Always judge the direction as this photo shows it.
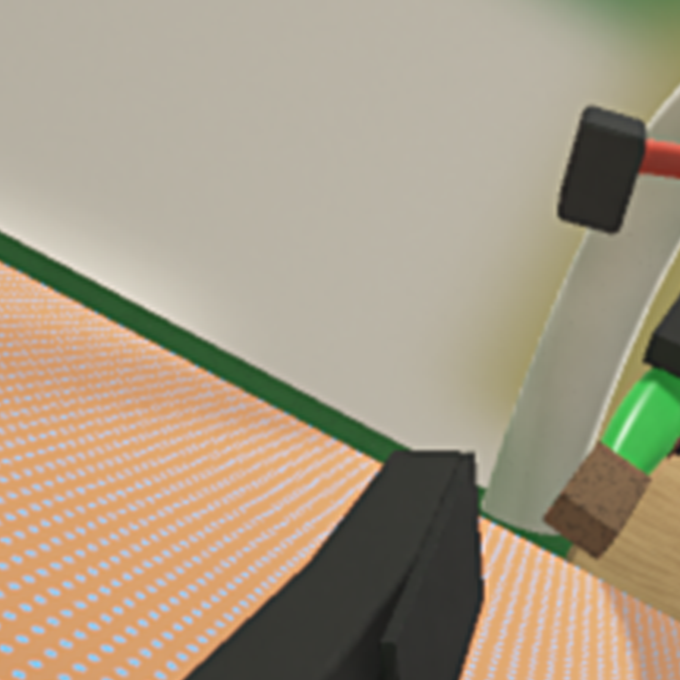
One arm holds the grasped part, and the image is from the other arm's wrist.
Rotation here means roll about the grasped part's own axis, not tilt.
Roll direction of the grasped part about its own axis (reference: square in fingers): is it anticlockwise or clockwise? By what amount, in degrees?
14° clockwise
